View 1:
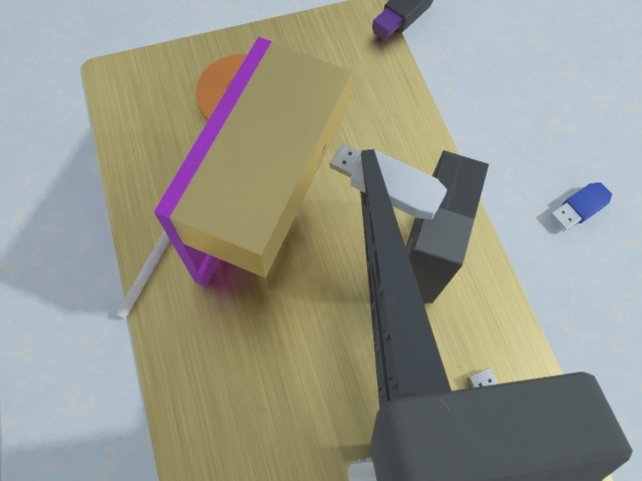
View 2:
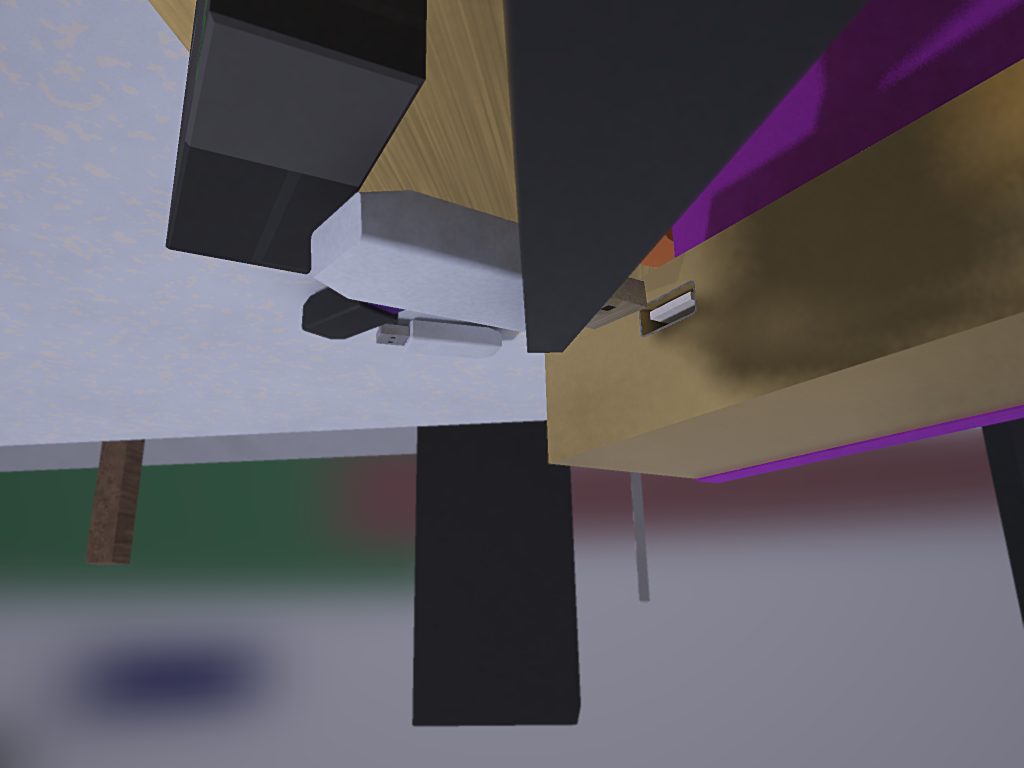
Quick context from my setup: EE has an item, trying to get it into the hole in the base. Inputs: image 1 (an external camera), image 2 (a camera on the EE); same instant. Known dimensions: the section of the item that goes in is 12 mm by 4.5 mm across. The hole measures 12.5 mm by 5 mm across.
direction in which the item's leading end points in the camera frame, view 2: [0.77, 0.10, 0.62]
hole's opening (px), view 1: x=320, y=157
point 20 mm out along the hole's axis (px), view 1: x=361, y=173
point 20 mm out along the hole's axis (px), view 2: x=566, y=285
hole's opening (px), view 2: x=666, y=310
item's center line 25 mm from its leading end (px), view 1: x=385, y=178
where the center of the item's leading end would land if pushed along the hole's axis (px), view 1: x=324, y=150
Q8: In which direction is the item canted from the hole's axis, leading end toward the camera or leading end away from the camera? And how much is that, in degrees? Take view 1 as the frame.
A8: 7° away
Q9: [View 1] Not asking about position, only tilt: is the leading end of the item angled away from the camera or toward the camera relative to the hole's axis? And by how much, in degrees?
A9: 7° away
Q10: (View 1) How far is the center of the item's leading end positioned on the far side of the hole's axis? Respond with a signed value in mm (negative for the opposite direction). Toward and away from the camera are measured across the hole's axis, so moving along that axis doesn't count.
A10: +3.4
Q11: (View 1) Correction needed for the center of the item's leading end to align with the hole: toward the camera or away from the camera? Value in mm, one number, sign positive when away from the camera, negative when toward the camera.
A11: -3.4
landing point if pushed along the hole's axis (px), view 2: x=646, y=312
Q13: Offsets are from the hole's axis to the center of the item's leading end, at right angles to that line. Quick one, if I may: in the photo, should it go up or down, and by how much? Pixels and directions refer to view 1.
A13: Down, 3.5 mm
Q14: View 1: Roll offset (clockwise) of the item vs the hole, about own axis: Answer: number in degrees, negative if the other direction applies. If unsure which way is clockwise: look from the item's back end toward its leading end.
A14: 0
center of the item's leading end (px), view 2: x=619, y=306
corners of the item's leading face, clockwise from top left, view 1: x=342, y=142, x=342, y=148, x=329, y=168, x=329, y=162
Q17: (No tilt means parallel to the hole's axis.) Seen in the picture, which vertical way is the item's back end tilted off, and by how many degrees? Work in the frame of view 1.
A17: Down, 5°
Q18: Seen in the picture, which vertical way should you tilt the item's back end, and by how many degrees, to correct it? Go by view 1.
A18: Up, 5°
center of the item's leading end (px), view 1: x=336, y=155
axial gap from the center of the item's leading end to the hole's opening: 5.9 mm
